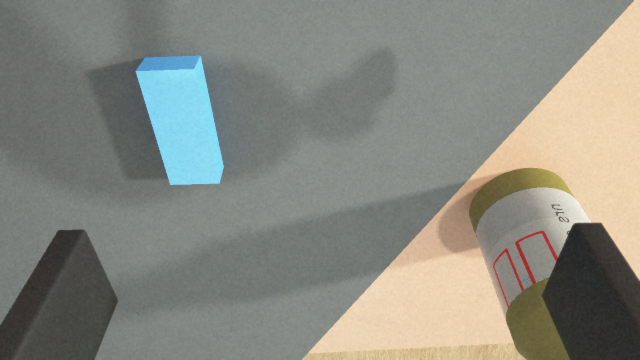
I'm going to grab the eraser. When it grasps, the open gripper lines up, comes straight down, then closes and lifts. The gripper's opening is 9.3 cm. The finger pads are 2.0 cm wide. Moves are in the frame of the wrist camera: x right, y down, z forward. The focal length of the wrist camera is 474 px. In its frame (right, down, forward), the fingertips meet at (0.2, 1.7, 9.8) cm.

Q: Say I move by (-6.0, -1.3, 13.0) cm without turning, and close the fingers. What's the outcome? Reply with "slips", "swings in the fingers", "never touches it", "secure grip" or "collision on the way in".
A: secure grip
